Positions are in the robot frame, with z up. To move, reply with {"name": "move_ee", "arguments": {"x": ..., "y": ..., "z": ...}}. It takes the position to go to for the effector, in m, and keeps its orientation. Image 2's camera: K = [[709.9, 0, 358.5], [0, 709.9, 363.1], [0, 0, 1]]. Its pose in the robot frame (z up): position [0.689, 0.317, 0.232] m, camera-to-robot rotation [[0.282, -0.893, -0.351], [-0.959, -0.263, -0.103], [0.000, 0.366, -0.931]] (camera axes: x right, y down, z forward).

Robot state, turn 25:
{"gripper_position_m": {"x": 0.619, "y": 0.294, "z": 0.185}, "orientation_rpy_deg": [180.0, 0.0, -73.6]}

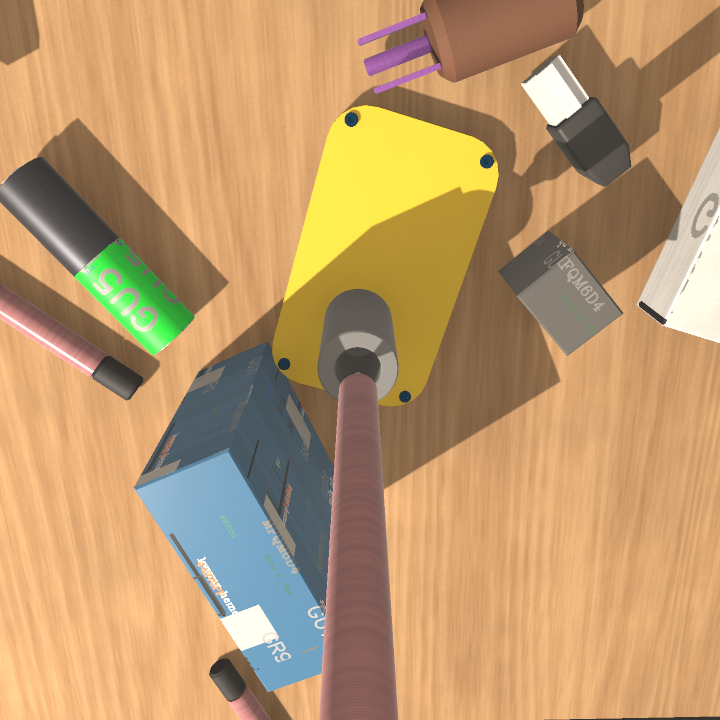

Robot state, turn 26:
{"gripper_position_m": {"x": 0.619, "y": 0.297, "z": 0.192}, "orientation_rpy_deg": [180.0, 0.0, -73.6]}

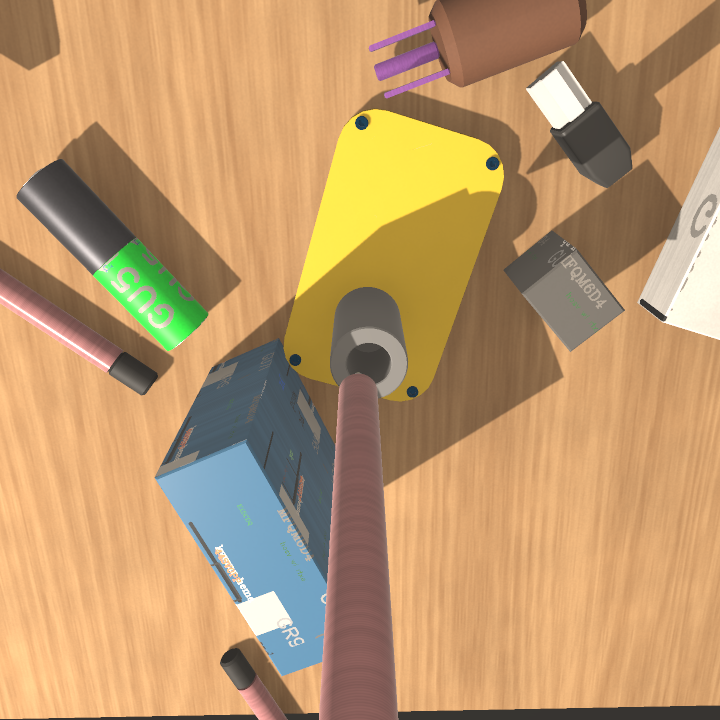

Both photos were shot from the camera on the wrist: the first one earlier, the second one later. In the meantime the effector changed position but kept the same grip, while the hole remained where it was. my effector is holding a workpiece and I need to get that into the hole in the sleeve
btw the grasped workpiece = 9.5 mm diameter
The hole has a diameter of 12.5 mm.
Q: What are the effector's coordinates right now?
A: {"x": 0.619, "y": 0.297, "z": 0.192}

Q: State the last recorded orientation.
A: [180.0, 0.0, -73.6]

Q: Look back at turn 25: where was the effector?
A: {"x": 0.619, "y": 0.294, "z": 0.185}
